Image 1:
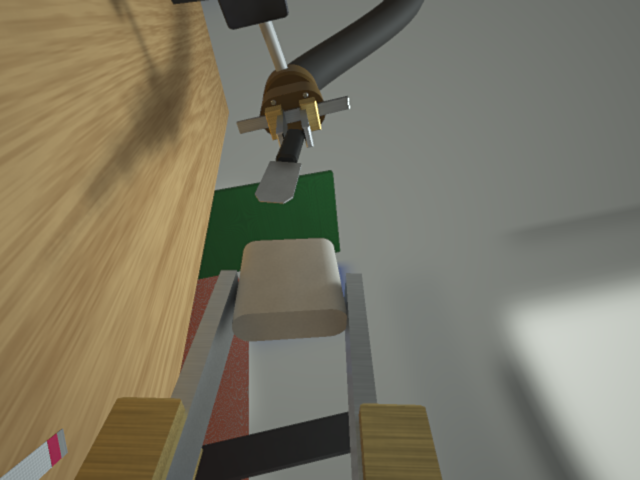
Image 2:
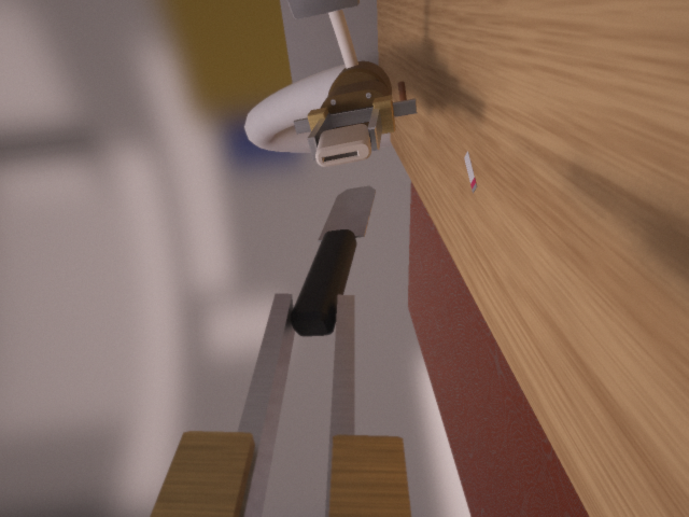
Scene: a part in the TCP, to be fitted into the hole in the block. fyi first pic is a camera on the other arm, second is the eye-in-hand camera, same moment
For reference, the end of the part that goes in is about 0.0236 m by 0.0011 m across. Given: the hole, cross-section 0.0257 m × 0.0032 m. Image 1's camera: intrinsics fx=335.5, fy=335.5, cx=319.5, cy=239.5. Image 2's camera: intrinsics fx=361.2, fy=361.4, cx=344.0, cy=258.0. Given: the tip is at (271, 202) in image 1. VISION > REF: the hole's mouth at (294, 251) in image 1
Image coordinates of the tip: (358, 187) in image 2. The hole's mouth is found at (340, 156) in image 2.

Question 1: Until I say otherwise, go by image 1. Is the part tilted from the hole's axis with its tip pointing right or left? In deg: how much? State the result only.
left, 9 deg
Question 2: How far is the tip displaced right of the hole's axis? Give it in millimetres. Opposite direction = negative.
-12.3
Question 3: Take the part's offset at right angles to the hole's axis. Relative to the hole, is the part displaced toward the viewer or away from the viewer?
Away from the viewer
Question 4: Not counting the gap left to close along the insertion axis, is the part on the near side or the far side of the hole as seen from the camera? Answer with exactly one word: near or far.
far
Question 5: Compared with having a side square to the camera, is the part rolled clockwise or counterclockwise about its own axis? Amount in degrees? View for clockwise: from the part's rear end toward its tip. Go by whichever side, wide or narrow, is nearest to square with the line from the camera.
clockwise, 19 deg
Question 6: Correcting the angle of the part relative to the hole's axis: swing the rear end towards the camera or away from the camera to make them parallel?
away
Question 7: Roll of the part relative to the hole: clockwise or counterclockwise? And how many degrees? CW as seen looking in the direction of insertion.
counterclockwise, 2 deg
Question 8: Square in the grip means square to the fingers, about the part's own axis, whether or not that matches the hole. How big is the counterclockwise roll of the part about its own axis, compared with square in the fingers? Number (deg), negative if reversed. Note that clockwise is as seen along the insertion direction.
14
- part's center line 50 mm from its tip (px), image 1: (284, 167)
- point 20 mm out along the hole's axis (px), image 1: (293, 228)
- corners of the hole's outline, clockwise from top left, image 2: (322, 158), (357, 151), (357, 155), (323, 162)
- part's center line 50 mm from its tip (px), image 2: (343, 230)
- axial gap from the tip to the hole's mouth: 53.4 mm
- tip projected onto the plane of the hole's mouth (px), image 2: (357, 157)
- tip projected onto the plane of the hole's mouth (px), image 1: (268, 257)
